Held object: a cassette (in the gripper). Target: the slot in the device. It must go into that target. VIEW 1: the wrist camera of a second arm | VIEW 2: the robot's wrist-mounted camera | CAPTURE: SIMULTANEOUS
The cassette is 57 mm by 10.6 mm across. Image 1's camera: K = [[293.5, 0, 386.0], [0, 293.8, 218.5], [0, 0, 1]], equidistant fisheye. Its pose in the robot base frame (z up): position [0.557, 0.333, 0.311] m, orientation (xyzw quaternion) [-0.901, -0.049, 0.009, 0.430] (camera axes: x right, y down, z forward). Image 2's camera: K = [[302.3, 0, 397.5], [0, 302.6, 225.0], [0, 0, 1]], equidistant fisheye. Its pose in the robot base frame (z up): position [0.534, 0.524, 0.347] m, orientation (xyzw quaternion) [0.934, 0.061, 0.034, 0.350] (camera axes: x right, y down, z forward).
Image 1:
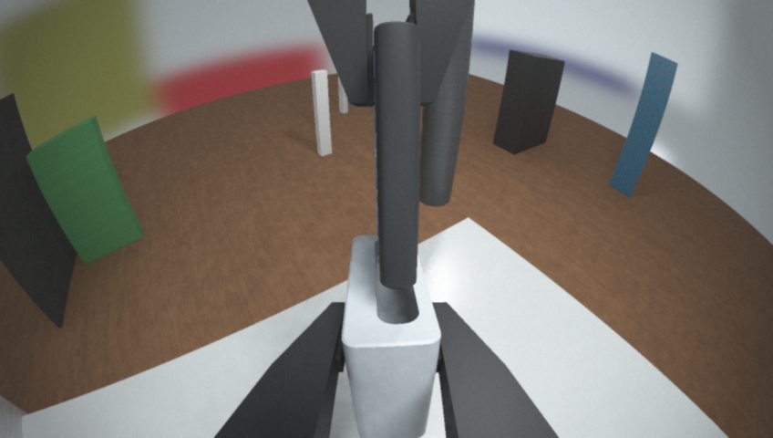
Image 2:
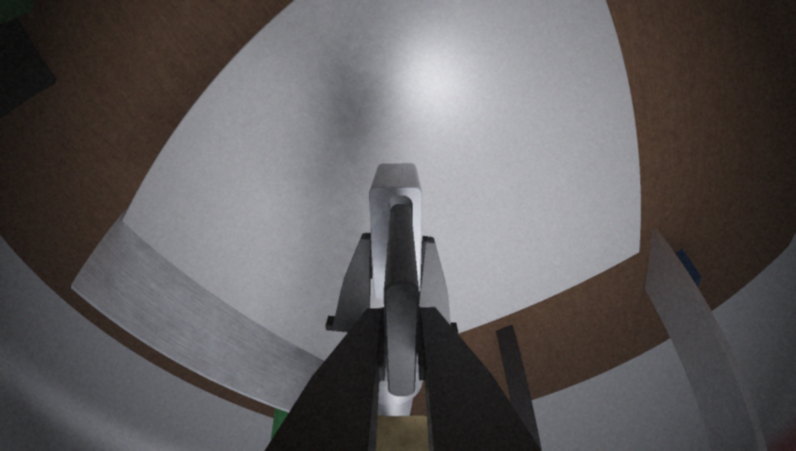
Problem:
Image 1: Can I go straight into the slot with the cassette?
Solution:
Yes. It's lined up and straight, so slide it straight in.

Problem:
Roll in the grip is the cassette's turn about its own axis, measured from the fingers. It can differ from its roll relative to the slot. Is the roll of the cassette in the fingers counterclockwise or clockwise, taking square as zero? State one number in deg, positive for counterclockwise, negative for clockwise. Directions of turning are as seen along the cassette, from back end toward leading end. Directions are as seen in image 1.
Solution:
-1
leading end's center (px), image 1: (392, 245)
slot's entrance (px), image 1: (392, 271)
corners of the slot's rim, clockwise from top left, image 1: (374, 238), (402, 237), (421, 322), (377, 324)
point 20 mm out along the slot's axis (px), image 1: (392, 222)
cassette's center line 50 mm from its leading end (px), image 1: (391, 101)
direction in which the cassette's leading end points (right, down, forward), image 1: [0.02, 0.93, 0.36]
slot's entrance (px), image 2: (400, 246)
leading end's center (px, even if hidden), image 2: (401, 254)
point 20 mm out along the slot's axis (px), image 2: (400, 264)
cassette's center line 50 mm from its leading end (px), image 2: (401, 316)
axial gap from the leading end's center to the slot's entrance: 10.8 mm
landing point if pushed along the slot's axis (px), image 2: (401, 245)
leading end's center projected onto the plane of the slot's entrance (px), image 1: (392, 270)
